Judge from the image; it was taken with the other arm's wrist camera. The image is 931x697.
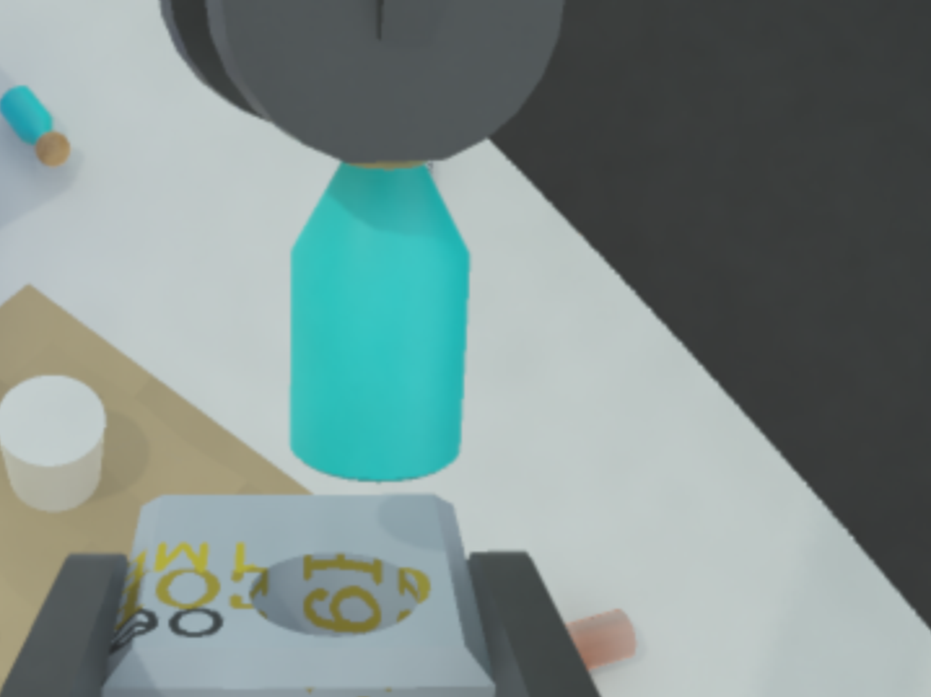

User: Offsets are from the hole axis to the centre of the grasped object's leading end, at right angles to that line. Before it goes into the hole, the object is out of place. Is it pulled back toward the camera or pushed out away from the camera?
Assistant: Pushed out
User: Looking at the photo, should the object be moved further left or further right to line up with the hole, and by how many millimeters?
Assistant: Further left, 3 mm
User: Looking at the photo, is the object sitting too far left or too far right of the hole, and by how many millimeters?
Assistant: Too far right, 3 mm
